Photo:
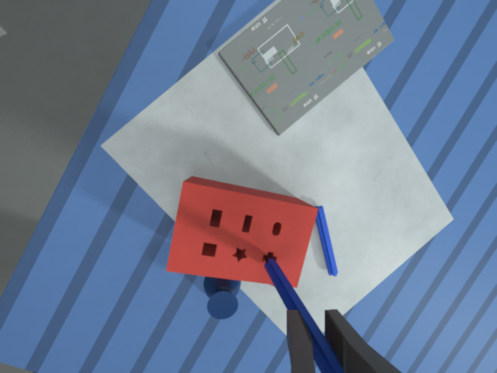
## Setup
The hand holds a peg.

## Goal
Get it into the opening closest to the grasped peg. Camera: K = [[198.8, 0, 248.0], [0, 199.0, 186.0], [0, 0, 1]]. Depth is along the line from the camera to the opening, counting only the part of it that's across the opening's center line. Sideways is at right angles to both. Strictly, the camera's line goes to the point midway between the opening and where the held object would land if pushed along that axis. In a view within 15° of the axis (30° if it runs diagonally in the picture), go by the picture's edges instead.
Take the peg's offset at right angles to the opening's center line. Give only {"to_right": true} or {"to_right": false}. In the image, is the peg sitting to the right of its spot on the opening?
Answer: {"to_right": false}
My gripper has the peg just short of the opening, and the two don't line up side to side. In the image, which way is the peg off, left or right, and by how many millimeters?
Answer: Left, 1 mm
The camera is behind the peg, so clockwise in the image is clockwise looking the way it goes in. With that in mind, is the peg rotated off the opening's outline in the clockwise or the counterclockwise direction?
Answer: It's rotated off in the counterclockwise direction.
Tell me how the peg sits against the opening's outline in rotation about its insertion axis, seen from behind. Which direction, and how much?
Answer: Counterclockwise, 12 degrees
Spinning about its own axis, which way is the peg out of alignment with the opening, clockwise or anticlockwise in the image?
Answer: It's out anticlockwise.
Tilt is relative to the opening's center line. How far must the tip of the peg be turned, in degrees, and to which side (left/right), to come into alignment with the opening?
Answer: 4 degrees, right
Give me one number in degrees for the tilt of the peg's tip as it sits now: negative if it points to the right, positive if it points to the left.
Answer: +4°
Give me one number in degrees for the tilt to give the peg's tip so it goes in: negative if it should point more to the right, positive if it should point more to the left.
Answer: -4°
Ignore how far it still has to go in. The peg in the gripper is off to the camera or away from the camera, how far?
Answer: Away from the camera, 2 mm.
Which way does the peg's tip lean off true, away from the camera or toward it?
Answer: Toward
